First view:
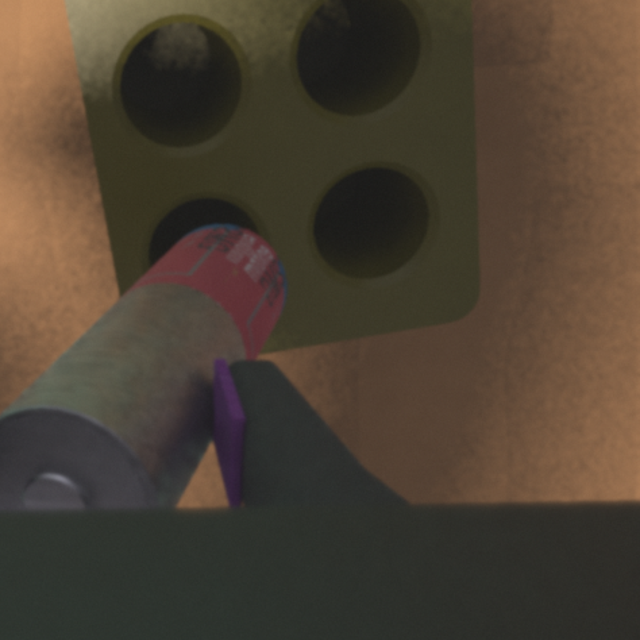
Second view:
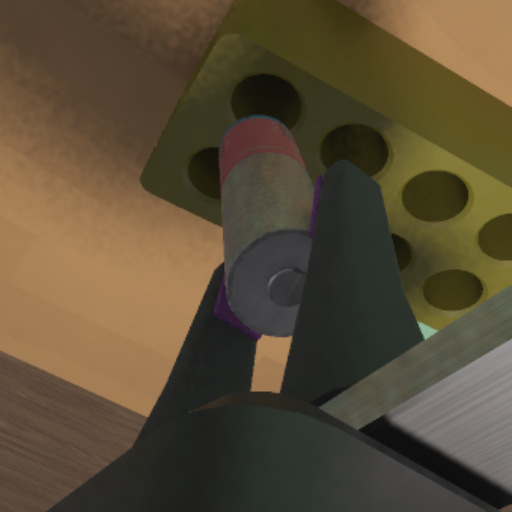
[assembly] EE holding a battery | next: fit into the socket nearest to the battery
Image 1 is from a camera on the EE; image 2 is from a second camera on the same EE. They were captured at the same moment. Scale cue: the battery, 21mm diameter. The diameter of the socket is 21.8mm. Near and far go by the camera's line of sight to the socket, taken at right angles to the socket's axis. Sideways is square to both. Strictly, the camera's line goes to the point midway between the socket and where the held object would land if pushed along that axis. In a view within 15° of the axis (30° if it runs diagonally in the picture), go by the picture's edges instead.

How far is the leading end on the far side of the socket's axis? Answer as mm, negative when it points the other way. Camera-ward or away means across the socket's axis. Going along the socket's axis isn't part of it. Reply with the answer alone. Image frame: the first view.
-1
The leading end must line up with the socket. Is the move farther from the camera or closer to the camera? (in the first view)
farther
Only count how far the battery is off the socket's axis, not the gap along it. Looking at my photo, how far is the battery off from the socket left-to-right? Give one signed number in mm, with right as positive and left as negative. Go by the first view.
+1 mm
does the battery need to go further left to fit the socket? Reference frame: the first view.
yes
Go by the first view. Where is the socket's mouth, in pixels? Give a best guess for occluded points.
(206, 256)
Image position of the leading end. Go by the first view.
(224, 284)
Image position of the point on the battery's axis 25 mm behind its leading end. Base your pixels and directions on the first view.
(183, 338)
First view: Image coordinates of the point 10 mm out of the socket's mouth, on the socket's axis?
(212, 272)
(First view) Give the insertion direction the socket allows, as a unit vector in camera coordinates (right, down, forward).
[0.00, -0.37, 0.93]
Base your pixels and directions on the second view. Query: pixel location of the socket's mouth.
(265, 108)
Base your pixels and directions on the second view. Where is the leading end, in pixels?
(257, 151)
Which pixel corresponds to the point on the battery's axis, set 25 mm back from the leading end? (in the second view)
(265, 185)
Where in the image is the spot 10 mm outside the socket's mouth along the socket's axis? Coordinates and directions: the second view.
(260, 126)
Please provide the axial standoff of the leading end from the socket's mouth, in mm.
20
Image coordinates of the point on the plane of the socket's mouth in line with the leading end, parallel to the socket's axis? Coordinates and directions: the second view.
(267, 112)
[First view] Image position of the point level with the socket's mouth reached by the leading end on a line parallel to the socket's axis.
(210, 248)
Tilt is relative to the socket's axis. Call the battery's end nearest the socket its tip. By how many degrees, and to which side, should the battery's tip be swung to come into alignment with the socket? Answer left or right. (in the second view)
9 degrees, right
